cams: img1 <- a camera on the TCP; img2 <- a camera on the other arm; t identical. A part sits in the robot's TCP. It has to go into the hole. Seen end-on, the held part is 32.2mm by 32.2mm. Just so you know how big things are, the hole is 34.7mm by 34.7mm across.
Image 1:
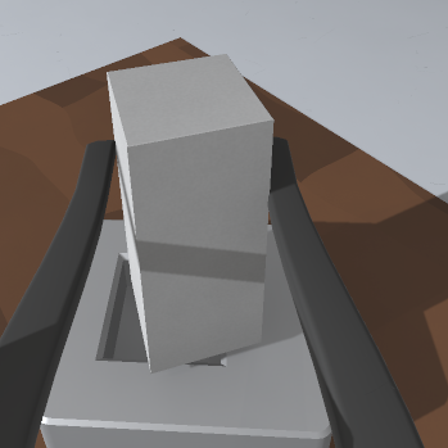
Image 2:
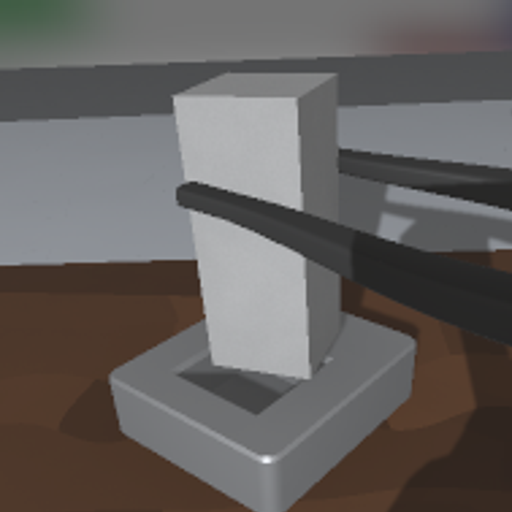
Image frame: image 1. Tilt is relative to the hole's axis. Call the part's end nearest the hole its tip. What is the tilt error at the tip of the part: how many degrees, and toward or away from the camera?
2° toward the camera
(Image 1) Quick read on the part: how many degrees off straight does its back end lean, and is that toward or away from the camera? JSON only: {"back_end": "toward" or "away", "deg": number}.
{"back_end": "away", "deg": 2}
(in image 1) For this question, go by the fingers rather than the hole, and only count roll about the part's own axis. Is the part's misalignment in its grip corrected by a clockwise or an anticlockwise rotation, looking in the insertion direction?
Clockwise
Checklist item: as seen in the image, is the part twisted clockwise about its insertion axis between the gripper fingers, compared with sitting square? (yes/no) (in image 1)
No
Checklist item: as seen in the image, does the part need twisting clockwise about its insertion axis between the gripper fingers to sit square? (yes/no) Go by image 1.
Yes
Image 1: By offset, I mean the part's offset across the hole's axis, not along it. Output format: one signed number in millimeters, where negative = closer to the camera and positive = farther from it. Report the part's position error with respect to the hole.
-6
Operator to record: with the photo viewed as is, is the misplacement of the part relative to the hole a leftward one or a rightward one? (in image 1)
Rightward
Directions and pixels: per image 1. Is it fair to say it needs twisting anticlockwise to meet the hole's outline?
No
